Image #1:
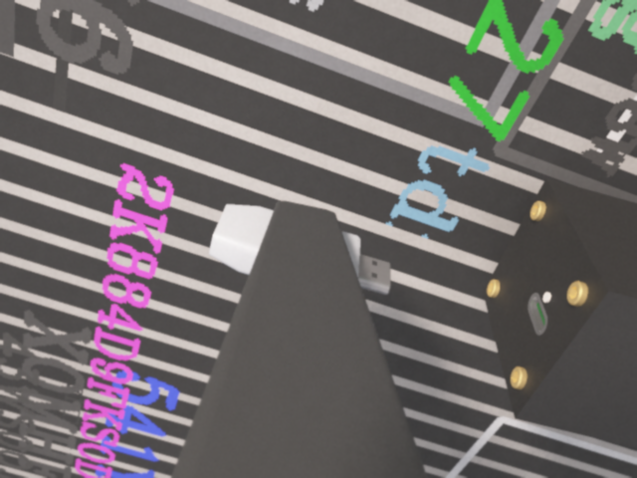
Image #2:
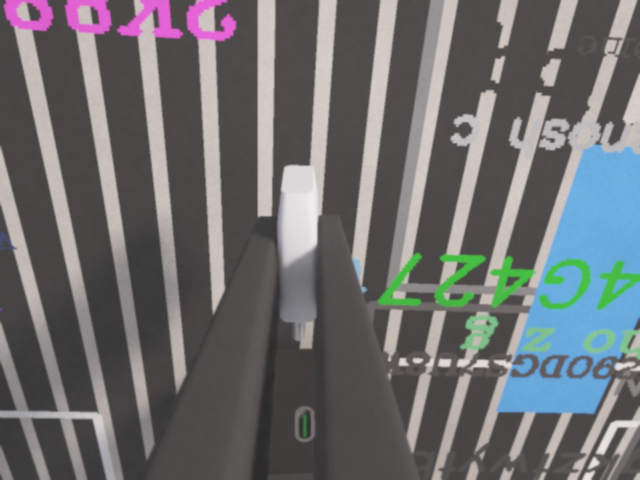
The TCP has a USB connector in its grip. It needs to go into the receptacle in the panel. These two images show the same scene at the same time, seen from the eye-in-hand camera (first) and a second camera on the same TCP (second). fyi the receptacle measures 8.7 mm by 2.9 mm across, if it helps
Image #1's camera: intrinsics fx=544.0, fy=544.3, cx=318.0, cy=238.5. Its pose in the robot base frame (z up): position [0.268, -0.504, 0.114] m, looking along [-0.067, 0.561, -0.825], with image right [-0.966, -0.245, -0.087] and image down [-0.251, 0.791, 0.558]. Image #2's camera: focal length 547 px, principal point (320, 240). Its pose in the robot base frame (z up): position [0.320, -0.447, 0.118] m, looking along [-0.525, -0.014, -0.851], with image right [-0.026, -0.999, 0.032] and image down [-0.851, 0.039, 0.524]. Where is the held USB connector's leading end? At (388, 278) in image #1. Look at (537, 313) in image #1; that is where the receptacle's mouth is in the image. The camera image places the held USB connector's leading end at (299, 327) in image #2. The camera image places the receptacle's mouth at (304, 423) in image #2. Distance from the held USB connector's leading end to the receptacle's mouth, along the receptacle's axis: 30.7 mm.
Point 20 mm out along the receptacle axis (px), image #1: (441, 288)
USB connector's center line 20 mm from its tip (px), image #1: (288, 249)
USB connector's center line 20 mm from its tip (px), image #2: (298, 245)
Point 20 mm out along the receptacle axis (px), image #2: (301, 361)
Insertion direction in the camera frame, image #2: [0.03, 0.85, 0.53]
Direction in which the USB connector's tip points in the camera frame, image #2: [-0.01, 0.85, 0.52]
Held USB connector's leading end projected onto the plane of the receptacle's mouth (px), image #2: (305, 428)
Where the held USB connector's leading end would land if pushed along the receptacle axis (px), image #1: (539, 317)

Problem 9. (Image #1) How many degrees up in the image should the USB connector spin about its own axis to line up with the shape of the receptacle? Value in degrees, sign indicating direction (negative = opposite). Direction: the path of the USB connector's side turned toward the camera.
+2

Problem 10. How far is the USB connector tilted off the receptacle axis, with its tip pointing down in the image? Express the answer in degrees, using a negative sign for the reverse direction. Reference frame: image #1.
+2

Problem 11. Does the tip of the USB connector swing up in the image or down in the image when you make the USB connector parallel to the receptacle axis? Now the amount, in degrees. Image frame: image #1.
Up, 2 deg

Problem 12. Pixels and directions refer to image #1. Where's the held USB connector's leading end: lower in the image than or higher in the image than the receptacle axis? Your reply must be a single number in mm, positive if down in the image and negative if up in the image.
+1

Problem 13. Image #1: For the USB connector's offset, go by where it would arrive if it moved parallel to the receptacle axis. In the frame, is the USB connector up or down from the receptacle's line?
It's down from the line in the frame.

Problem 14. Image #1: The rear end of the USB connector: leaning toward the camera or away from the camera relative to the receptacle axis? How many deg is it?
Toward, 1 deg

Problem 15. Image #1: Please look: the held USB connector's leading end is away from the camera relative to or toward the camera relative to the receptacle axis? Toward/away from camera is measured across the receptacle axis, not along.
Toward

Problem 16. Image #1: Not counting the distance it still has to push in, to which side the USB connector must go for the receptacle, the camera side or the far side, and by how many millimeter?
To the far side, 1 mm.

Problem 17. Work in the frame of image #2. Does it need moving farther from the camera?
Yes.

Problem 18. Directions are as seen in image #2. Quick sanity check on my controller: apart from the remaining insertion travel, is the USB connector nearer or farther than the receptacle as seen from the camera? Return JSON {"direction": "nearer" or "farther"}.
{"direction": "nearer"}
